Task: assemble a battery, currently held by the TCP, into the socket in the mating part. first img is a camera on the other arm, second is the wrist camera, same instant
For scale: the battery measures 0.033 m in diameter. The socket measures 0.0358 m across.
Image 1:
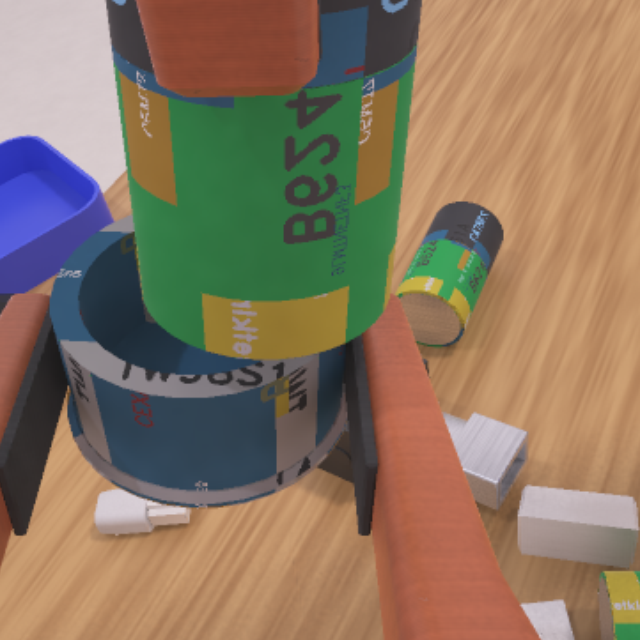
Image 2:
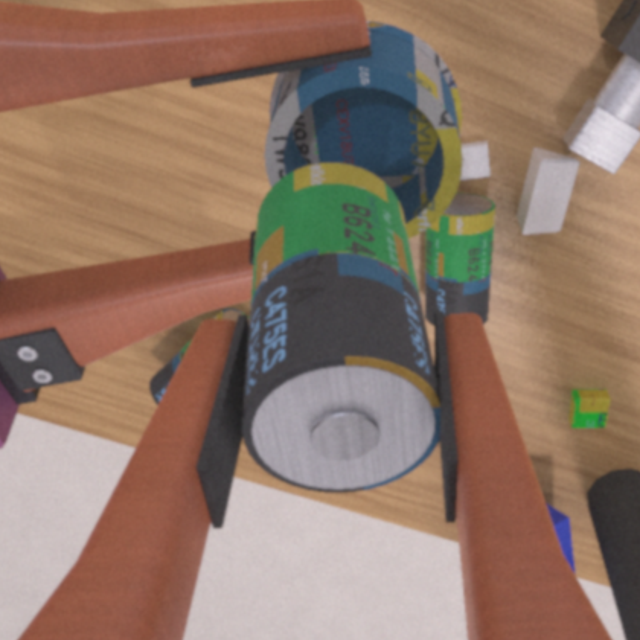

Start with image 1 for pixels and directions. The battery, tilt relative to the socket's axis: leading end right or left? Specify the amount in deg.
Left, 0.9 degrees
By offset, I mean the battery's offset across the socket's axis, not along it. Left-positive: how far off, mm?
-9 mm
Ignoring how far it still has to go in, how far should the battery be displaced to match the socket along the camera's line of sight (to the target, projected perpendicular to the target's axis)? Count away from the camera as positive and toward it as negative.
+10 mm
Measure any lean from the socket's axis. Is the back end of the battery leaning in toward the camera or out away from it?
away
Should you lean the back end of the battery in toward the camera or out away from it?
toward
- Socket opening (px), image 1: (200, 287)
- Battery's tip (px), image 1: (266, 281)
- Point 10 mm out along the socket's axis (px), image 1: (195, 232)
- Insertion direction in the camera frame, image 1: [0.01, 0.70, 0.72]
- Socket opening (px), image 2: (364, 165)
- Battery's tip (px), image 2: (331, 229)
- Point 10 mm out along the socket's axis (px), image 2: (363, 188)
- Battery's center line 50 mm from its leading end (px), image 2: (341, 385)
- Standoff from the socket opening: 9 mm
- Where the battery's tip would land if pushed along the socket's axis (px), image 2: (333, 208)
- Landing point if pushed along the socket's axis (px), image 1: (267, 328)
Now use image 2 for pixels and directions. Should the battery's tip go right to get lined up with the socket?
Yes
